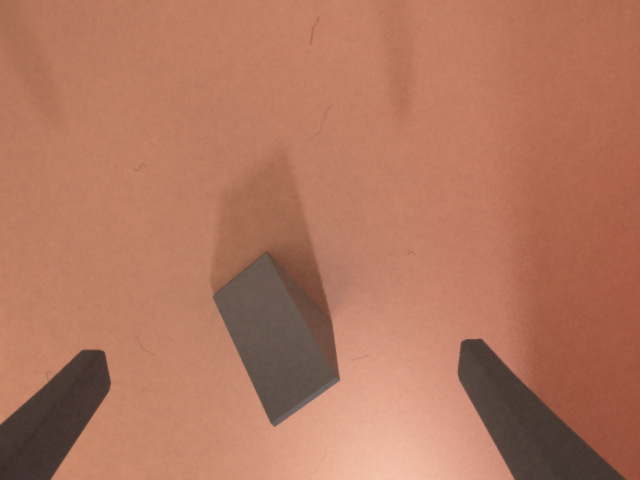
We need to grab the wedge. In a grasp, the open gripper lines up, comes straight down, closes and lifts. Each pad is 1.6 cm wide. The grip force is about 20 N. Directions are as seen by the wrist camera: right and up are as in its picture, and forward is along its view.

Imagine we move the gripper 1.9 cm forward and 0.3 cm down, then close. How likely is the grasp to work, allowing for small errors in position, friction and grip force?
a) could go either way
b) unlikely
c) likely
a

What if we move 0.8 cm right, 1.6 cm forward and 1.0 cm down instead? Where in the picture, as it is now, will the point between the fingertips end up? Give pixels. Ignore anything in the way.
(313, 376)

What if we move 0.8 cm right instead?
(311, 362)

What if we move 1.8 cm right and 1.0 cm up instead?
(344, 331)

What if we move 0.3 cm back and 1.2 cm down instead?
(285, 405)

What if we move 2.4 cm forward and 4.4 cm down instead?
(291, 463)

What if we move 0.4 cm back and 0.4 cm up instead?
(285, 352)
